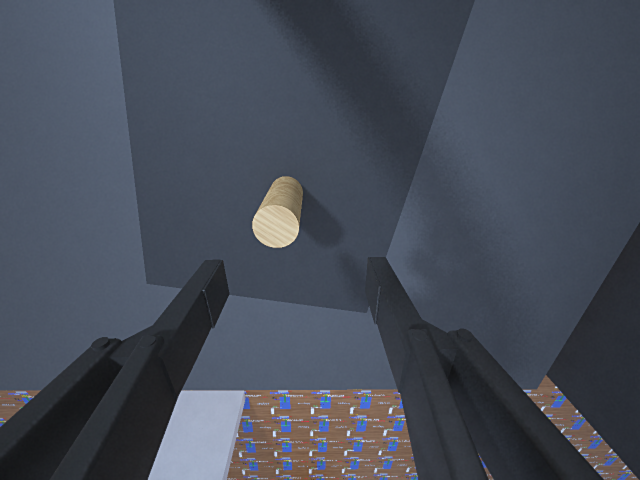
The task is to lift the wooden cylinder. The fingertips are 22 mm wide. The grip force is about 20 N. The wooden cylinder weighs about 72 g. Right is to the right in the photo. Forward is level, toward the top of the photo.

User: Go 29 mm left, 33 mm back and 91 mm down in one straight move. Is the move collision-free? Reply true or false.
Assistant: true
